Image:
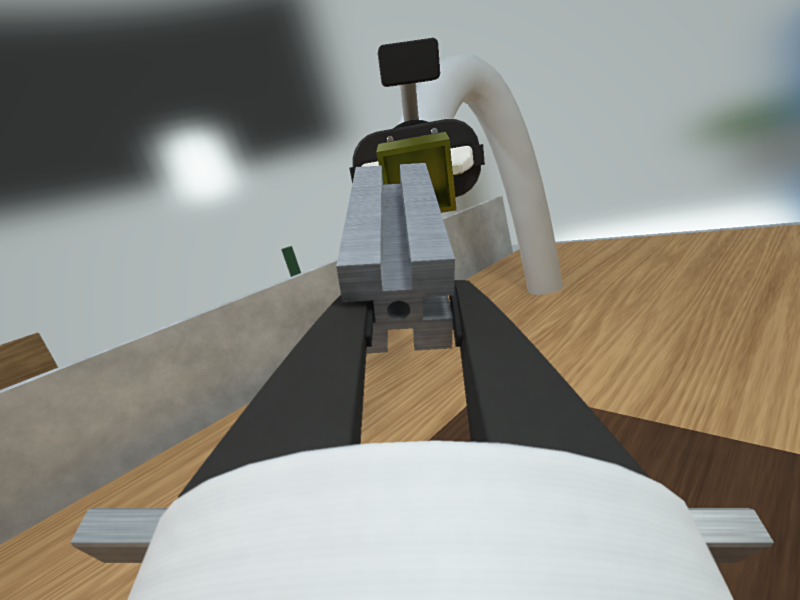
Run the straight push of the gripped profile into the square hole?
No. Swing the gripped profile's back end 2 deg to the left and 3 deg toward the top of the picture, pivoting on its tip. Roll it 7 deg anticlockwise, as seen from its back end. Shift the gripped profile 12 mm to the right and 1 mm toward the bottom of the picture. Then slide it straight in.
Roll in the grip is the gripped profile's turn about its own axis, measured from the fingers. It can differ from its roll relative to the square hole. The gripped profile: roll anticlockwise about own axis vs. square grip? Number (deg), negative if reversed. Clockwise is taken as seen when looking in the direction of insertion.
3
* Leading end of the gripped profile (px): (392, 198)
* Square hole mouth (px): (417, 182)
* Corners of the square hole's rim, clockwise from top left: (382, 156), (444, 145), (451, 206), (393, 215)
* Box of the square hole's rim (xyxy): [382, 145, 451, 215]
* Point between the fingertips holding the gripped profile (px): (411, 284)
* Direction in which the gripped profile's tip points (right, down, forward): [-0.03, -0.57, 0.82]
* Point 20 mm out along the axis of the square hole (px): (419, 193)
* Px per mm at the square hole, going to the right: 1.9
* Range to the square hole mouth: 21.6 cm
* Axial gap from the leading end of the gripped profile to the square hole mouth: 32 mm
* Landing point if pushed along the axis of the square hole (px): (394, 179)
